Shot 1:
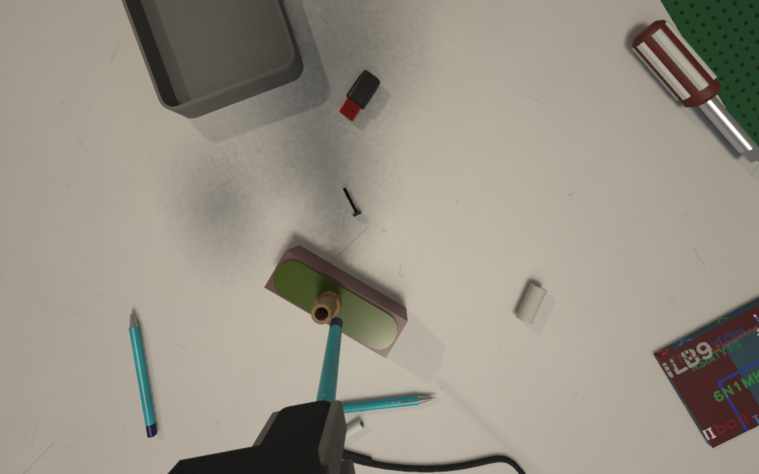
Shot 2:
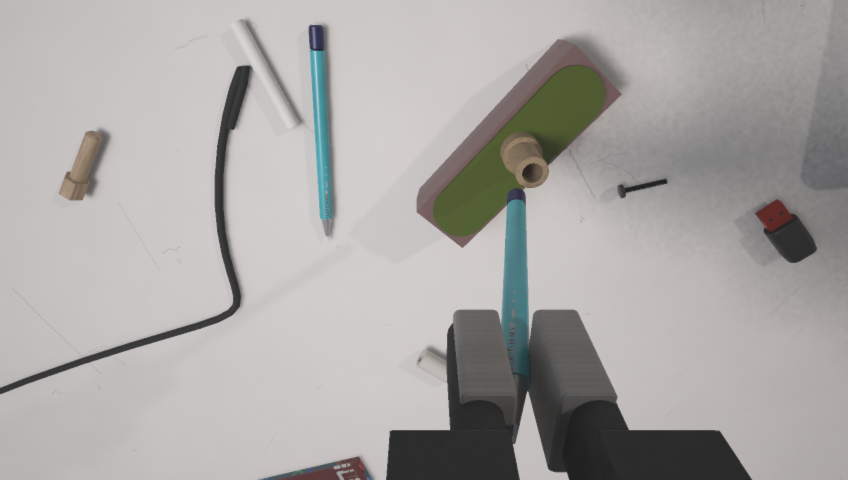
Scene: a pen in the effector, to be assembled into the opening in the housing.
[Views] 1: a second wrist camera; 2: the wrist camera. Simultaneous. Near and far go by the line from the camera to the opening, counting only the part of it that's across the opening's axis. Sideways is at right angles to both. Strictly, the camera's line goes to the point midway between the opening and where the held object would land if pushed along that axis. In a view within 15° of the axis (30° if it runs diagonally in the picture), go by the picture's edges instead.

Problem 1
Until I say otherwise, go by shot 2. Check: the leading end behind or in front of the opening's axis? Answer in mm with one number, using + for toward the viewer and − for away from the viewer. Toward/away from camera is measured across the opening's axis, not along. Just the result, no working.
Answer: -4.5
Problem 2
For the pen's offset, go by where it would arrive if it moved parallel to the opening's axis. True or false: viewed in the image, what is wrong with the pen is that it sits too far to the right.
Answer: False
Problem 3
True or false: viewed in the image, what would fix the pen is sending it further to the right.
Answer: True
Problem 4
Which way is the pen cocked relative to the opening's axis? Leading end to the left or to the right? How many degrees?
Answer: Right, 10°
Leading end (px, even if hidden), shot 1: [336, 321]
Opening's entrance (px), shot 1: [321, 313]
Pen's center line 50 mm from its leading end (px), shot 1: [329, 372]
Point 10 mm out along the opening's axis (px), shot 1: [318, 318]
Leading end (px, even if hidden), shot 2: [516, 195]
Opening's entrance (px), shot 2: [532, 173]
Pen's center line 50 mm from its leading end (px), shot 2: [515, 263]
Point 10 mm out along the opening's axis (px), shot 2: [537, 182]
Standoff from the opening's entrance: 2.2 mm
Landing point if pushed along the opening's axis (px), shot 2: [515, 193]
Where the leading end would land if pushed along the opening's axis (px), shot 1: [337, 320]
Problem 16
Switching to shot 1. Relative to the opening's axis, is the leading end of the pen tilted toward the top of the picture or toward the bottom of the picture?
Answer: Up
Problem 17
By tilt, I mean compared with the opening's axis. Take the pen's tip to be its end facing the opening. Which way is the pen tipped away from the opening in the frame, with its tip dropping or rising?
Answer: rising
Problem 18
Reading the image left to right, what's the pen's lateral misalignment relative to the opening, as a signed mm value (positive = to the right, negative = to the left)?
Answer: +9.5 mm
